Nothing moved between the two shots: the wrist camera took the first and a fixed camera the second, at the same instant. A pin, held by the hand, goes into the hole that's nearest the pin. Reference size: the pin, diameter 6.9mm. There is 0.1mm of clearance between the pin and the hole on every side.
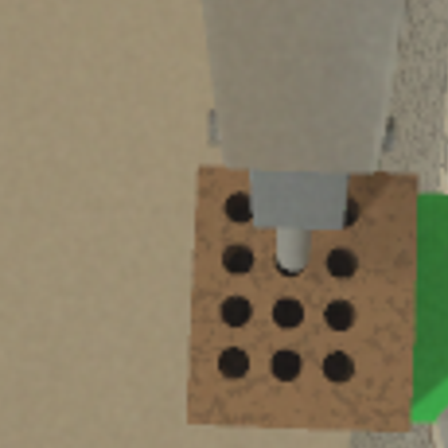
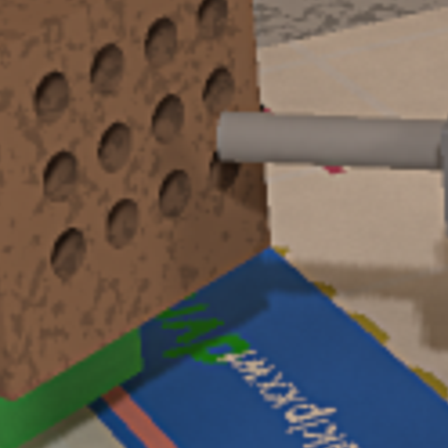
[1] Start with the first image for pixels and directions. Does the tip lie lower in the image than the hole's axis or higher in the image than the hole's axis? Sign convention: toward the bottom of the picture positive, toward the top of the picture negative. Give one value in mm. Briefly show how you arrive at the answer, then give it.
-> Tip at [293, 255], hole at [290, 261]
Gap along the axis ≈ 9.6 mm
Pushed straight in, it lands at [293, 259]
Its miss has a component of 1.4 px toward the top of the picture
Scale that way ≈ 4.59 px/mm
Offset = 1.4 / 4.59 = 0.3 mm
So: -0.3
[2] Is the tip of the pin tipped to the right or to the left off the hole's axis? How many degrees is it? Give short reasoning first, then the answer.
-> Tip at [293, 255]
10 mm back along its center line: [294, 233]
If it were straight, that would be at [294, 251]
The difference has a component of 0.5 px to the right
At about 5.06 px/mm, that's 0.5 / 5.06 = 0.1 mm
Its tail end leans asin(0.1 / 10) = 1° that way, so its tip points to the left
So: Left, 1 degree
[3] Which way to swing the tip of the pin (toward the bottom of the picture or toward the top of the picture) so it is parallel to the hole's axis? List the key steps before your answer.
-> Tip at [293, 255]
10 mm back along its center line: [294, 233]
If it were straight, that would be at [294, 251]
The difference has a component of 18.3 px toward the top of the picture
At about 5.04 px/mm, that's 18.3 / 5.04 = 3.6 mm
Its tail end leans asin(3.6 / 10) = 21° that way, so its tip points toward the bottom of the picture
So: Up
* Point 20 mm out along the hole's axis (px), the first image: [290, 253]
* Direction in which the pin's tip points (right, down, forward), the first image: [0.01, 0.48, 0.88]
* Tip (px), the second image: [224, 136]
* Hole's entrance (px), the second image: [168, 119]
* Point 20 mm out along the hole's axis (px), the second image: [282, 146]
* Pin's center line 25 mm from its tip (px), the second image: [401, 143]
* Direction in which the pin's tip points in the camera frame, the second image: [-0.96, -0.06, 0.27]
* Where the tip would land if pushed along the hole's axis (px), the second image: [170, 123]
